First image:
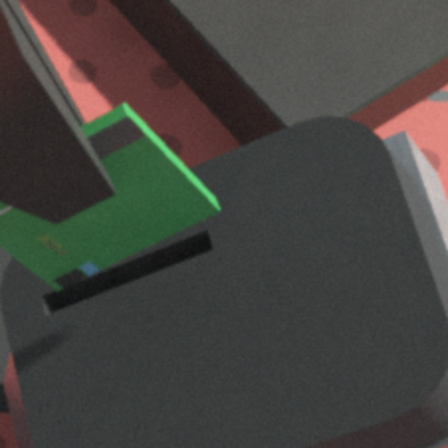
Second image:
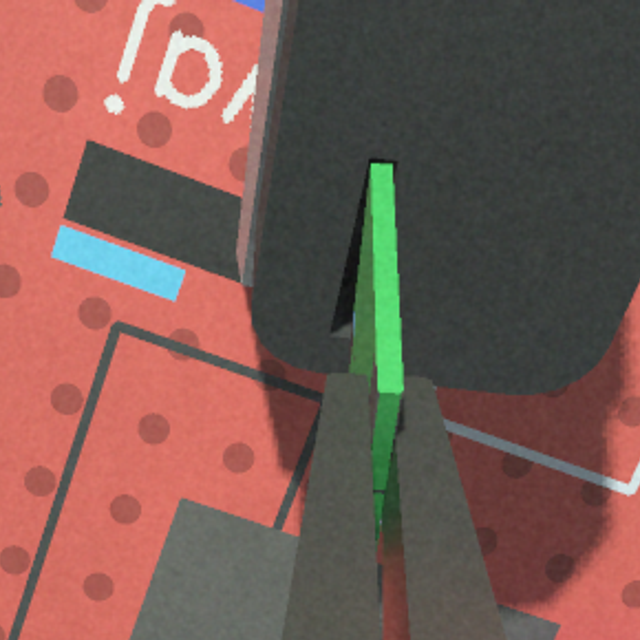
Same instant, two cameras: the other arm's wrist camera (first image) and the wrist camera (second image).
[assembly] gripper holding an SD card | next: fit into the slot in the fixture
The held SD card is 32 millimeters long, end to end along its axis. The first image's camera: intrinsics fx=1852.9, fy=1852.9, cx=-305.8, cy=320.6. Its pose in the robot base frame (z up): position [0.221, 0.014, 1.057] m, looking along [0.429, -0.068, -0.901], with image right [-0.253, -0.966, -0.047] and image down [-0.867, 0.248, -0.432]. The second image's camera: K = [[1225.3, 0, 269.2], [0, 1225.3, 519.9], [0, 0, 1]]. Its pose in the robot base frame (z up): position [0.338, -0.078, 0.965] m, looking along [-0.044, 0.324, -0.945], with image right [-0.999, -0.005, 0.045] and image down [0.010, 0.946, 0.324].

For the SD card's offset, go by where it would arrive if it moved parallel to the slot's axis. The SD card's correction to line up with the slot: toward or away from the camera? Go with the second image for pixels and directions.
Away
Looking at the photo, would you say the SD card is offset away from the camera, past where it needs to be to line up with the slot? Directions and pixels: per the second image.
No
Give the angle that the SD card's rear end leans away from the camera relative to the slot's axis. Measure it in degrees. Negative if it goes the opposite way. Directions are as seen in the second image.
-1
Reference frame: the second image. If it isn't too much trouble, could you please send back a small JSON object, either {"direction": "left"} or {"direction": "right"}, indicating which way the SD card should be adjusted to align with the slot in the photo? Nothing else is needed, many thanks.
{"direction": "left"}
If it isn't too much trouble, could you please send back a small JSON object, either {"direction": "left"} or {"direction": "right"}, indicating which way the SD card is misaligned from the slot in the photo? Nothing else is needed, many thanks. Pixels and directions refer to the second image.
{"direction": "right"}
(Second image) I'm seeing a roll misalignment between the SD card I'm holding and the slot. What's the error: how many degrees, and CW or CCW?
5° CCW
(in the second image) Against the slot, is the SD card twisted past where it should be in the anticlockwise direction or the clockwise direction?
anticlockwise
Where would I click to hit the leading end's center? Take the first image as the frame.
[135, 245]
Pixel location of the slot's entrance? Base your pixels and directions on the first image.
[125, 273]
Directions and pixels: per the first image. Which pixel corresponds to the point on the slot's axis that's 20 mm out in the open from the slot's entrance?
[64, 225]
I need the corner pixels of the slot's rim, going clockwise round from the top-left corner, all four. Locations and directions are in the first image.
[40, 296], [207, 229], [213, 249], [45, 315]
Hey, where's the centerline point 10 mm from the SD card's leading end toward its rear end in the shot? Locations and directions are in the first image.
[106, 220]
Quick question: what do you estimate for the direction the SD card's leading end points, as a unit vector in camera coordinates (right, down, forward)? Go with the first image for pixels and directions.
[0.55, 0.30, 0.77]
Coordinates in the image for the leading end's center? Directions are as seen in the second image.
[369, 262]
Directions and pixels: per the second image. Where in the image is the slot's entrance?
[361, 254]
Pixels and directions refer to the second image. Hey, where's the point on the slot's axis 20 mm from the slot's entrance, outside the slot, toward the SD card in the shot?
[365, 382]
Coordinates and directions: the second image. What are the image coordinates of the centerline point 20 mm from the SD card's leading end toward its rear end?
[372, 395]
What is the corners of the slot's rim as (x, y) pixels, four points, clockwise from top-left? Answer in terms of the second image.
[369, 157], [398, 161], [354, 338], [329, 335]
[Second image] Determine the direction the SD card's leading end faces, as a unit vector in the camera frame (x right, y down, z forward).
[0.04, -0.76, 0.65]
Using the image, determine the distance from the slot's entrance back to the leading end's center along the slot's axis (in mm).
7
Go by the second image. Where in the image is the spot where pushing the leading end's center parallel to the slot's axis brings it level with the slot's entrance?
[368, 223]
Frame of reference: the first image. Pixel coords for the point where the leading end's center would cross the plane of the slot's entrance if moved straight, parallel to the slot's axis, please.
[154, 261]
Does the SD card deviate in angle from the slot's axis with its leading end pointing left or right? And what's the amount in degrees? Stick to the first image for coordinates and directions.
1° left
